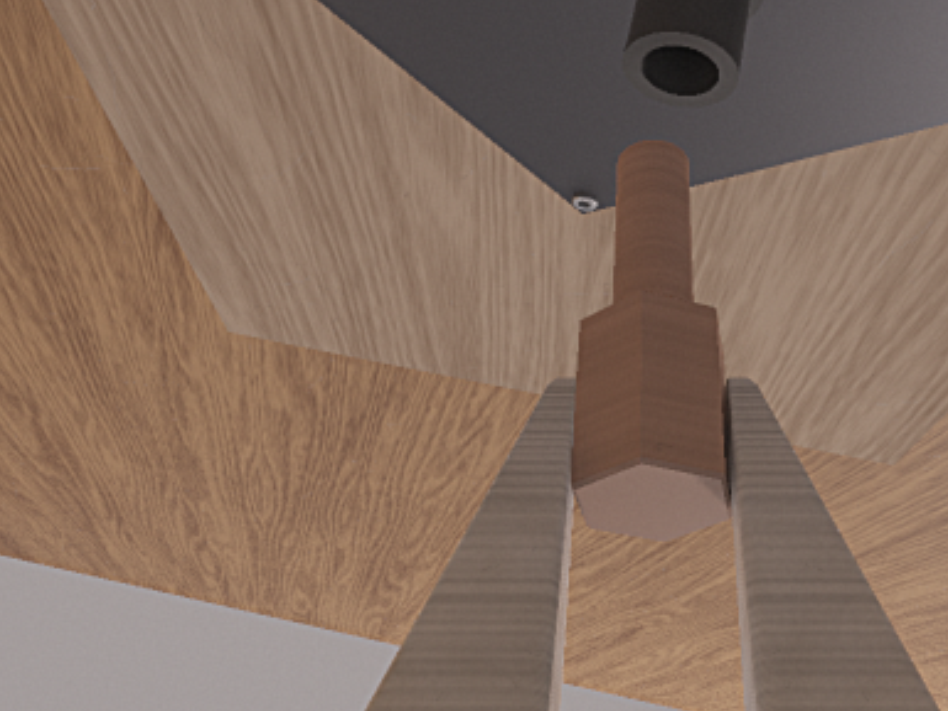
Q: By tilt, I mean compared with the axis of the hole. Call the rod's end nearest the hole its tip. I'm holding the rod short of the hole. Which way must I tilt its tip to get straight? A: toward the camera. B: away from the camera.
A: A
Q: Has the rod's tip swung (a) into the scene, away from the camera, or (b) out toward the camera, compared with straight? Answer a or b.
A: a
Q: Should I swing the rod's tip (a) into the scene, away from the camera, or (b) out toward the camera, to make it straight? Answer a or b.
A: b
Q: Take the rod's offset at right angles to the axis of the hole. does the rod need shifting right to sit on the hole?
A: yes
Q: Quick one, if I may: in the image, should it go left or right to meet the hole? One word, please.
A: right
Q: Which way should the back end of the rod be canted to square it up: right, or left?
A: It should be canted left.
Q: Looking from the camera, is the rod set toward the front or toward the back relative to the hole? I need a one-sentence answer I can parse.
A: It is set toward the back.
